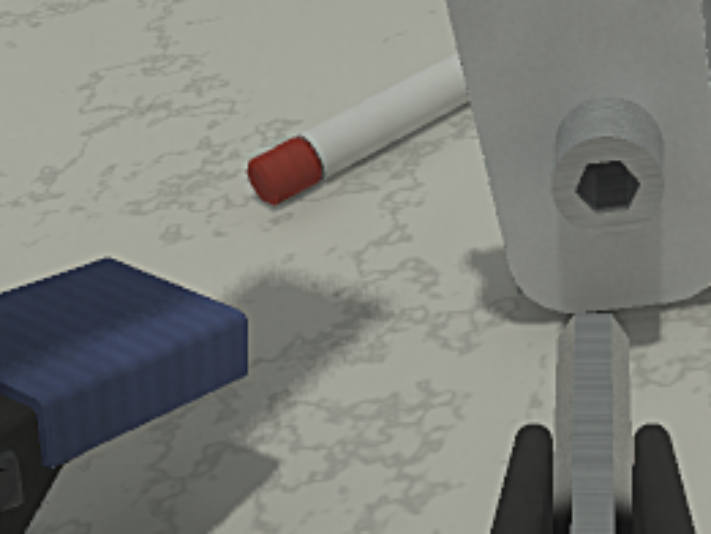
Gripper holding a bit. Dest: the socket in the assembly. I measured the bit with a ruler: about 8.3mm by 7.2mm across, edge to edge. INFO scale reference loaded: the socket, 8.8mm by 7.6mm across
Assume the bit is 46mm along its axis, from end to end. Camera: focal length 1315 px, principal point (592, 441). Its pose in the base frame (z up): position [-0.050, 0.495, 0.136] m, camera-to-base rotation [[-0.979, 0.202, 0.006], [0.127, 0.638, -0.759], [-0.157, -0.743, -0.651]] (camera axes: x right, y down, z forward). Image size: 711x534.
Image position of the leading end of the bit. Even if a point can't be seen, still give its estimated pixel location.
(592, 335)

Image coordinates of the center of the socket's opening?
(607, 187)

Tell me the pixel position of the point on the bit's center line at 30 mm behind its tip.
(592, 524)

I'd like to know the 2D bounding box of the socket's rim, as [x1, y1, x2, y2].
[576, 160, 639, 213]

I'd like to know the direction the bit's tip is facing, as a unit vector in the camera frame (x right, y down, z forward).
[0.00, -0.69, 0.72]

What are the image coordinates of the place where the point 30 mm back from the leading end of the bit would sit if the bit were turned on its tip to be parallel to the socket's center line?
(585, 516)

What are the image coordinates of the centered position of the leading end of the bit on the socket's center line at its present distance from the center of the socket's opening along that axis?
(603, 318)

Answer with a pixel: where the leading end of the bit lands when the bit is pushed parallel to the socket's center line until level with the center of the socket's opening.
(598, 203)

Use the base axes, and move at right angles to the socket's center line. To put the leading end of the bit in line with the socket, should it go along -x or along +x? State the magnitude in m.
-x, 0.0016 m

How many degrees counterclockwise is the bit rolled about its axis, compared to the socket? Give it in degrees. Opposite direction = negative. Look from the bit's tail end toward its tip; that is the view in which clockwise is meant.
-9

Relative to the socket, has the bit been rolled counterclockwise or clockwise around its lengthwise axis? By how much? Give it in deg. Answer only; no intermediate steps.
clockwise, 9°

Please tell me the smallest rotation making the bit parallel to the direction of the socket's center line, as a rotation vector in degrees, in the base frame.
[2, 0, -1]

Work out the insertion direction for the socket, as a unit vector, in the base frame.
[-0.15, -0.99, 0.00]

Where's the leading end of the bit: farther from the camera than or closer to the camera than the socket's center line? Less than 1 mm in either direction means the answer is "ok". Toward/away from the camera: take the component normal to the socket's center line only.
farther

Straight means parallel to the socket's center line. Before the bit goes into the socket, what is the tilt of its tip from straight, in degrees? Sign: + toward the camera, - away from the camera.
+2°

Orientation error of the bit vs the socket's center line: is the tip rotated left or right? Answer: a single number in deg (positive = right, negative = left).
-1

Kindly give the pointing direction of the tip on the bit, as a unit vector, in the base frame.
[-0.14, -0.99, 0.04]
